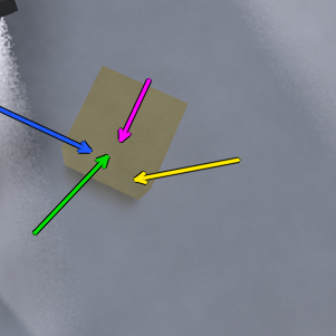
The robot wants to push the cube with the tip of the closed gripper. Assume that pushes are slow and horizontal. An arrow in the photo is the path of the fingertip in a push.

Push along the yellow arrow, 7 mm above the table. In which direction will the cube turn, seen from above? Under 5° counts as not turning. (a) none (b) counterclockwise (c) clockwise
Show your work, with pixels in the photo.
The push goes from (238, 159) to (136, 179).
In the photo, it goes mostly left.
The center of mass is at (121, 136). Projected to the push's height, it's at (119, 143).
The push's line passes below the center of mass.
Pushing left, below the center of mass, turns it clockwise.
Answer: c
